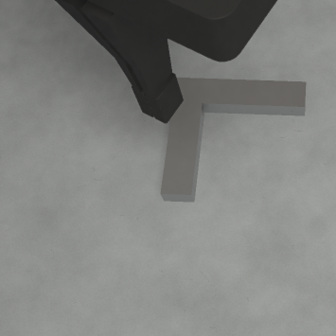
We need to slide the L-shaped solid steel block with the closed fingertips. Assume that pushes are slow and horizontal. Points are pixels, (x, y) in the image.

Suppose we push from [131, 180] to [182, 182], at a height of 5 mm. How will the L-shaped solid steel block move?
It slides, and turns counterclockwise by about 15° (seen from above).
